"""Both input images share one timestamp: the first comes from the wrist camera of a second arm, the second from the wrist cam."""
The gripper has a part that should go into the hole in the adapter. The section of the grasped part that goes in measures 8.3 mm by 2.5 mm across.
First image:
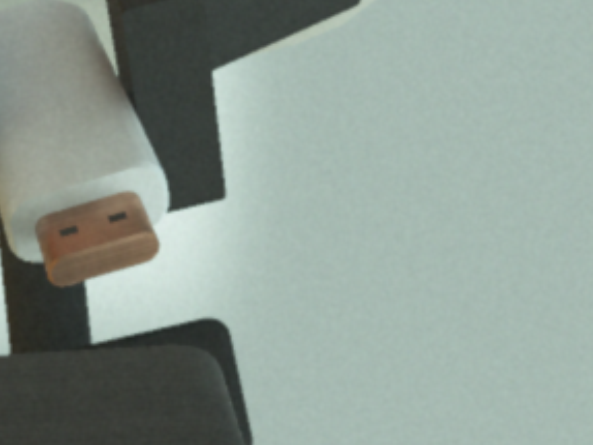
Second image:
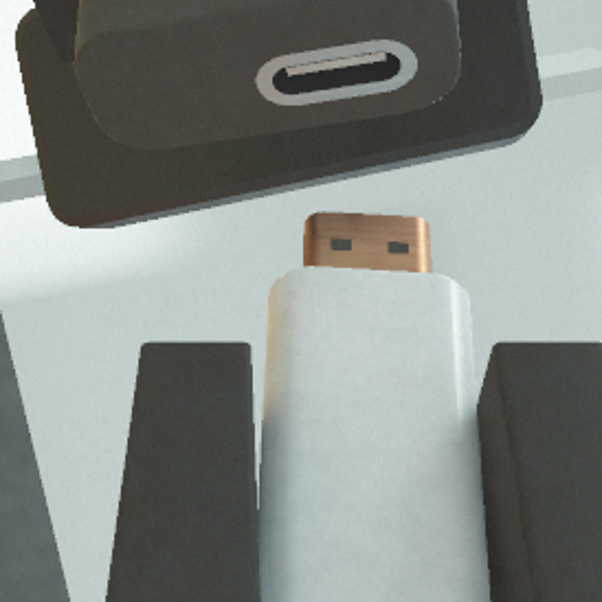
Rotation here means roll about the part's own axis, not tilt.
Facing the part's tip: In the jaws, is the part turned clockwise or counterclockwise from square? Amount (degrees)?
counterclockwise, 1 degree
